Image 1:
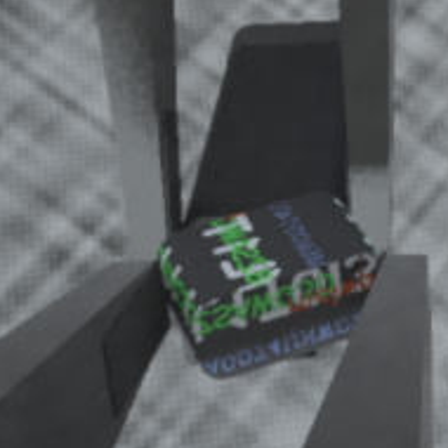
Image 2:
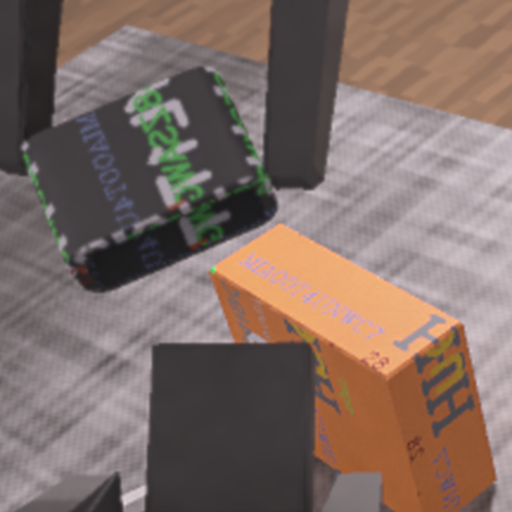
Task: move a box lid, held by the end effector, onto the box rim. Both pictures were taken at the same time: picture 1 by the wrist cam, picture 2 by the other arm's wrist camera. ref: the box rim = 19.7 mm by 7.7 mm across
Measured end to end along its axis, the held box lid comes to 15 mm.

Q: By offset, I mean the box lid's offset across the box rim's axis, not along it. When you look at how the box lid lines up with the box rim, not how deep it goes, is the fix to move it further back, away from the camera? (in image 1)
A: Yes

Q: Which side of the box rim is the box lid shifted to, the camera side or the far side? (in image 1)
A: The camera side, 20.2 mm.

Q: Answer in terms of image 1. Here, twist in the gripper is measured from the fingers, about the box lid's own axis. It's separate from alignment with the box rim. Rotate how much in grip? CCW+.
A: +2°

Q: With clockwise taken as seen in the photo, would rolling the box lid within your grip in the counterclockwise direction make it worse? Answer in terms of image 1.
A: No

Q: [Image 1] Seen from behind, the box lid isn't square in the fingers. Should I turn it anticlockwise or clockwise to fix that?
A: anticlockwise

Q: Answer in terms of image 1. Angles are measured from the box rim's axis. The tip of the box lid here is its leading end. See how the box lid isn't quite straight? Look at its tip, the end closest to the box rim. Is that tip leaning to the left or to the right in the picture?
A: Left
